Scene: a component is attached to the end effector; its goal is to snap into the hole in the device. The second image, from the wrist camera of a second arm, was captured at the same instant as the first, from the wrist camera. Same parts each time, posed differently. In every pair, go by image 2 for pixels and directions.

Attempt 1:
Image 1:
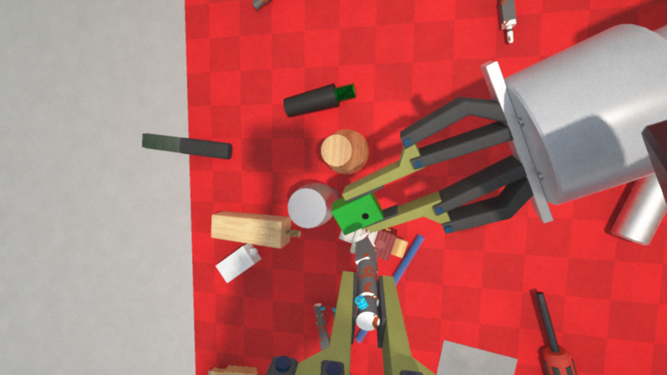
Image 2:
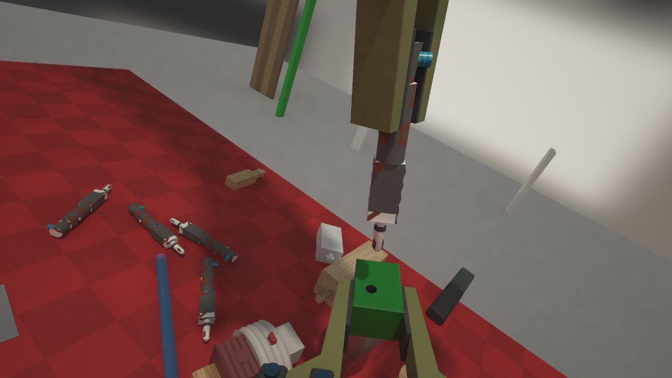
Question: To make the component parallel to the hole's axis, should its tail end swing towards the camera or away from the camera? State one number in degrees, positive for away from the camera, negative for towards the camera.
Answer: 0.0
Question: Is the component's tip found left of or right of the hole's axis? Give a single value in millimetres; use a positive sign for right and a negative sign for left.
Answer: 0.0
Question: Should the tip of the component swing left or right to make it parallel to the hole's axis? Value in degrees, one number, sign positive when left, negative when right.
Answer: 0.0
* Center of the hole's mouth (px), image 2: x=371, y=289
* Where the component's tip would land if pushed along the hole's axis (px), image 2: x=371, y=289
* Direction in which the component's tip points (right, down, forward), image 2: [-0.06, 0.89, 0.45]

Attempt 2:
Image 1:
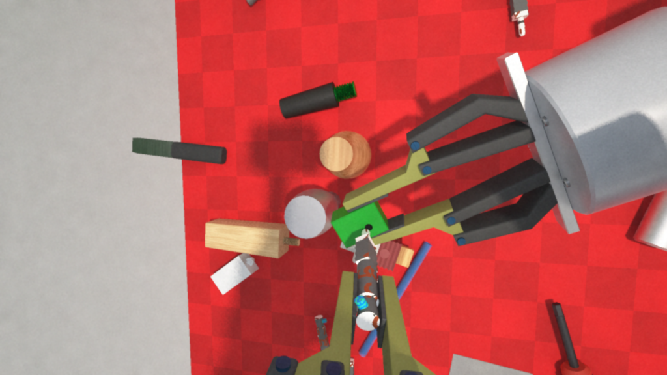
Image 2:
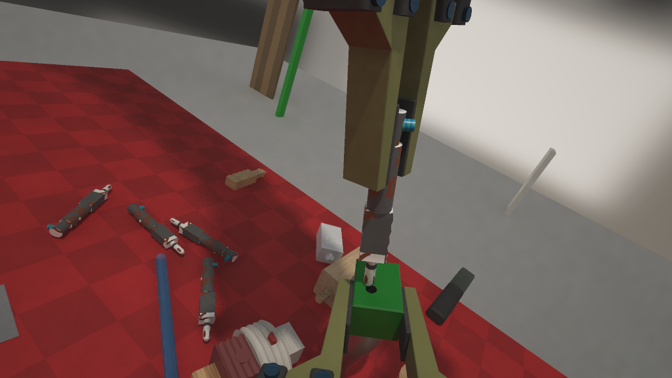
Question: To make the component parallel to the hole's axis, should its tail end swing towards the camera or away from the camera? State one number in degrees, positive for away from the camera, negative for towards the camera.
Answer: 0.0
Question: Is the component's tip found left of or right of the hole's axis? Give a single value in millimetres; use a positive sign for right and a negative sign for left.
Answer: -1.4
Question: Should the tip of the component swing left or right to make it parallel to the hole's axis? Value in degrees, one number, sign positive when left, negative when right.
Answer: 0.0
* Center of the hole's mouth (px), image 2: x=371, y=289
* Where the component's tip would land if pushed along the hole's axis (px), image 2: x=368, y=284
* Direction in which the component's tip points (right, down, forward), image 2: [-0.06, 0.89, 0.45]

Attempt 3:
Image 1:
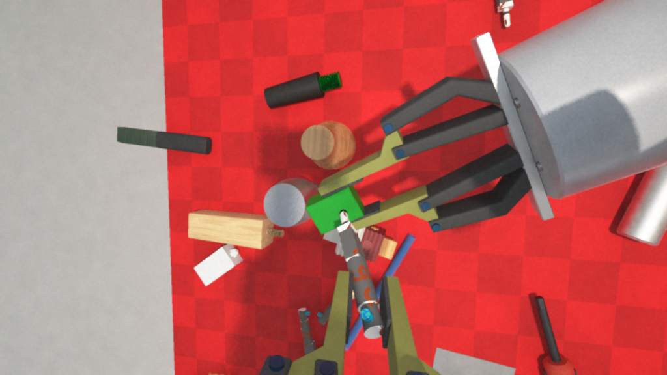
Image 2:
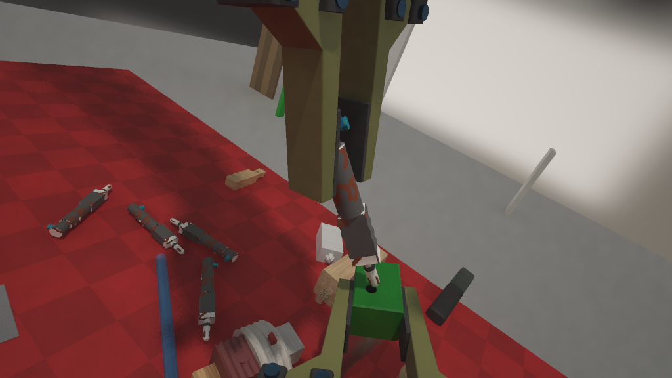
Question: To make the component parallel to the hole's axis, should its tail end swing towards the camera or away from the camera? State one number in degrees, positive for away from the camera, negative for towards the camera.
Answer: 6.6
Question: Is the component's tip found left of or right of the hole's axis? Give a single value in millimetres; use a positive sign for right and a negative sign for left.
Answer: 1.4
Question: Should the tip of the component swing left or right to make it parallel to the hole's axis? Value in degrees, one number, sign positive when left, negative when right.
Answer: 19.1
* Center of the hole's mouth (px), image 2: x=371, y=289
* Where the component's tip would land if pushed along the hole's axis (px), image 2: x=374, y=290
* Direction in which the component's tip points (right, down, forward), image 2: [0.29, 0.84, 0.46]

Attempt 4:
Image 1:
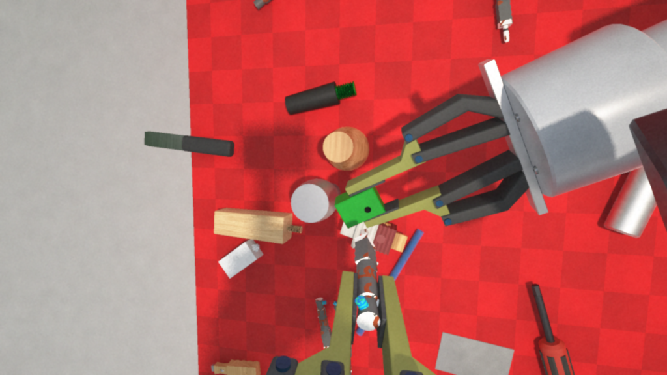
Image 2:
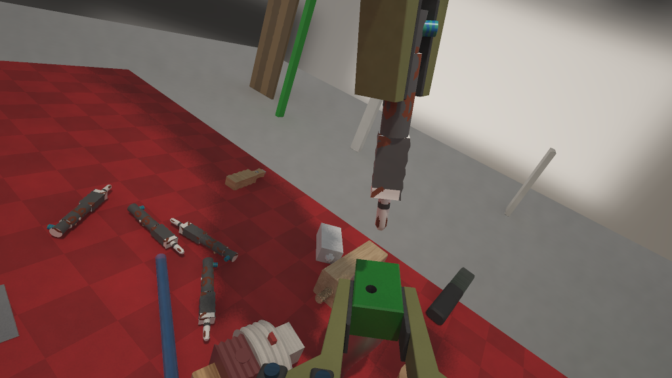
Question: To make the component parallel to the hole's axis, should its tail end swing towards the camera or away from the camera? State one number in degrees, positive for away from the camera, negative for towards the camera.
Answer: 0.0
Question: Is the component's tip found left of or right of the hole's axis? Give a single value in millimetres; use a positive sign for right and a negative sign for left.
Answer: 0.2
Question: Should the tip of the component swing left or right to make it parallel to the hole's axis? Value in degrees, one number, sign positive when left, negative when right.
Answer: 0.0
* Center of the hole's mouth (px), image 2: x=371, y=289
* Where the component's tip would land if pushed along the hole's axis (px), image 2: x=372, y=284
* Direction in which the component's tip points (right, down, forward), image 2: [-0.06, 0.89, 0.45]
